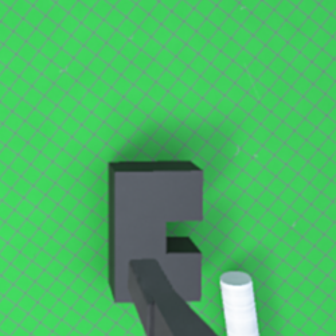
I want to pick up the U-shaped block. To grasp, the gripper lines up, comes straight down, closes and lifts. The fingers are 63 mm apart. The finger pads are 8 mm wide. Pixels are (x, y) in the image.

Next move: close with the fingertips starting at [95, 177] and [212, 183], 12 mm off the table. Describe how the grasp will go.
It's held firmly, and lifts cleanly.
